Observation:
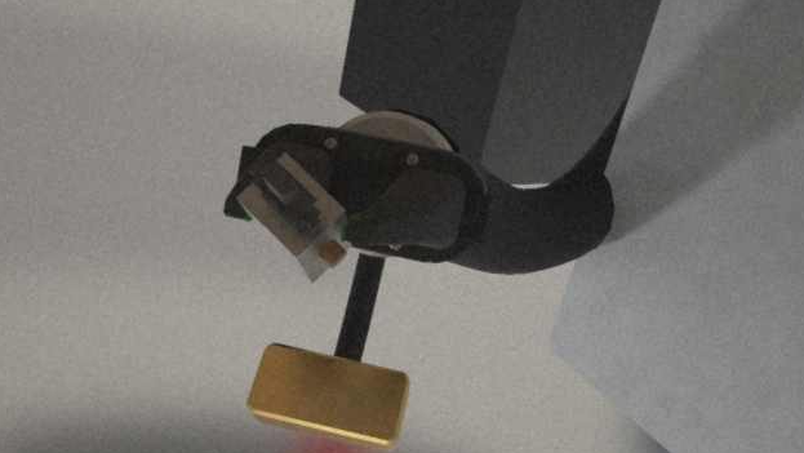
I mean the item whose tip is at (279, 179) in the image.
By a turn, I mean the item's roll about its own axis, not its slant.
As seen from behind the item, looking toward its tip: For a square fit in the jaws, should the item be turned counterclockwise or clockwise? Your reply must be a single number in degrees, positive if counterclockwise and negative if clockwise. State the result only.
-31

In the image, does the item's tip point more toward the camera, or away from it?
Toward
